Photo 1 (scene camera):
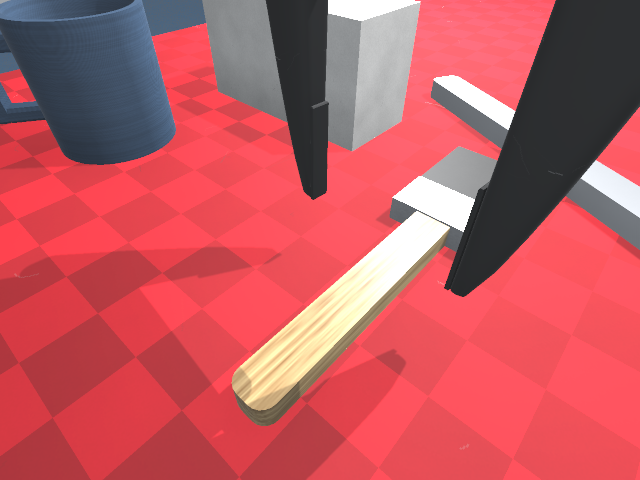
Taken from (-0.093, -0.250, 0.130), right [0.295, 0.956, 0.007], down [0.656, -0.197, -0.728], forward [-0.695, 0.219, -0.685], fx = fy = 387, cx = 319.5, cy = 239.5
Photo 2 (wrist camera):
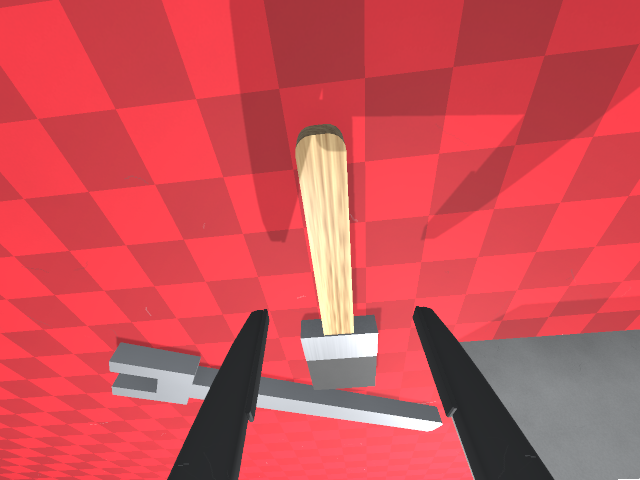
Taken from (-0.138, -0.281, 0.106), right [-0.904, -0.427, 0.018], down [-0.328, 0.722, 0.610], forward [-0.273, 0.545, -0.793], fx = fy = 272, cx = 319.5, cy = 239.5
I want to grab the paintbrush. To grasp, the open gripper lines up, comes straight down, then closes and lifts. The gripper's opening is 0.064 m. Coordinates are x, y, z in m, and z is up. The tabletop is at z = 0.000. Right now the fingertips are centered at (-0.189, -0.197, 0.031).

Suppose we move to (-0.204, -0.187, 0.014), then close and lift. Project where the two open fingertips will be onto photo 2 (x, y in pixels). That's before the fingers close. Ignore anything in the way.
(293, 304) and (414, 302)

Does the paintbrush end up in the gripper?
No

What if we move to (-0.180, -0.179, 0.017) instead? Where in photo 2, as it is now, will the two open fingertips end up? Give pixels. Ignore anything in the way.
(243, 306) and (369, 304)

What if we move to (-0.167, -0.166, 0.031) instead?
(204, 339) and (337, 336)

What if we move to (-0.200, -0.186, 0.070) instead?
(271, 429) and (449, 425)
